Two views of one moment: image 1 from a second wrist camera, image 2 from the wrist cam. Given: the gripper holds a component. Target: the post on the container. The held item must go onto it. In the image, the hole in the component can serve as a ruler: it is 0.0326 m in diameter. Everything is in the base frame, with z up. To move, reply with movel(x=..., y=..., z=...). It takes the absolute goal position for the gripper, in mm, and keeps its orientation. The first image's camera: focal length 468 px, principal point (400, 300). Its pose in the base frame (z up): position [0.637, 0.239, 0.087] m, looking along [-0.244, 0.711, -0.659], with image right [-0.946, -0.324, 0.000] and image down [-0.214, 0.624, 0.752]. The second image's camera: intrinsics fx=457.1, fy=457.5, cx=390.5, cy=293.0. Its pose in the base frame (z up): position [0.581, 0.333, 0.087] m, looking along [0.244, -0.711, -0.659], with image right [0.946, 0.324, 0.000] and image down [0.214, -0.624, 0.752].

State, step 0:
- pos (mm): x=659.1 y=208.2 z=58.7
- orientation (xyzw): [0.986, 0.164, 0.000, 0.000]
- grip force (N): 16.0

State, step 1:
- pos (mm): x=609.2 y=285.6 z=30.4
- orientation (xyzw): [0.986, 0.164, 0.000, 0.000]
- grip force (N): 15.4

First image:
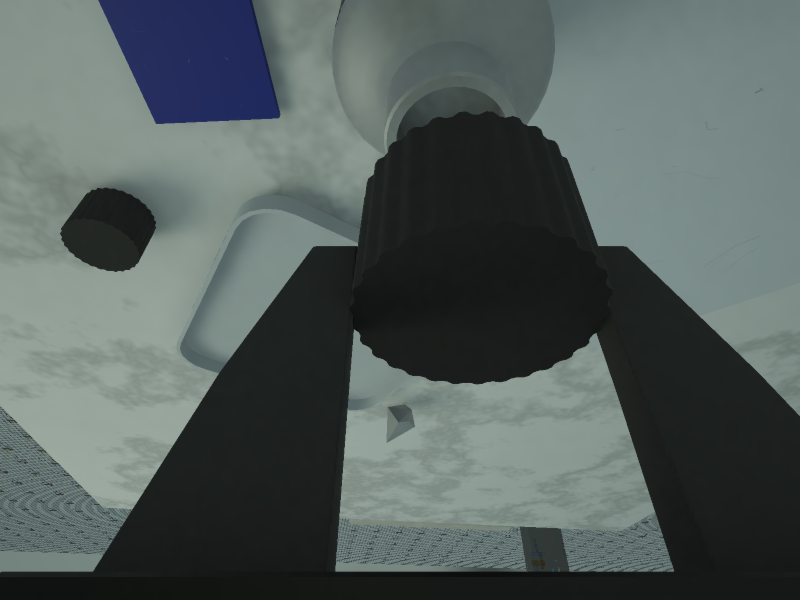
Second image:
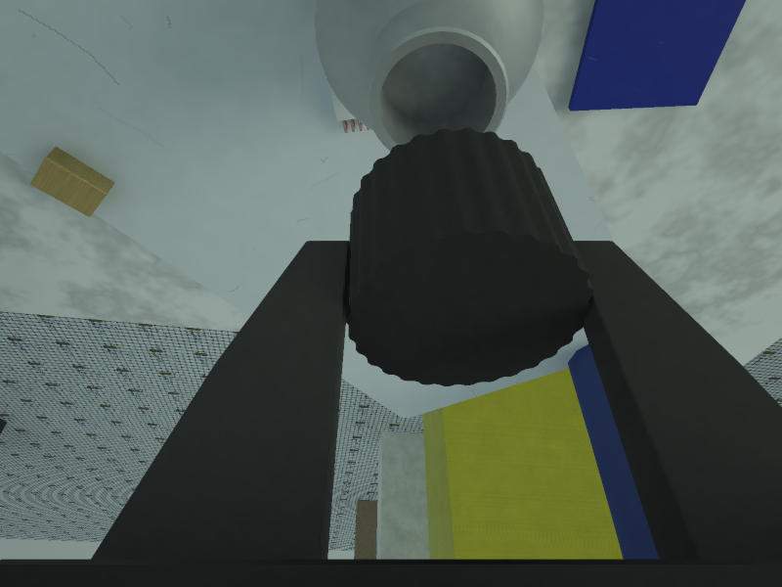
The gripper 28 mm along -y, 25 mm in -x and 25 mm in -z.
movel(x=584.2, y=257.6, z=5.4)

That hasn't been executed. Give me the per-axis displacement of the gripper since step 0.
x=-49.9 y=77.4 z=-28.3
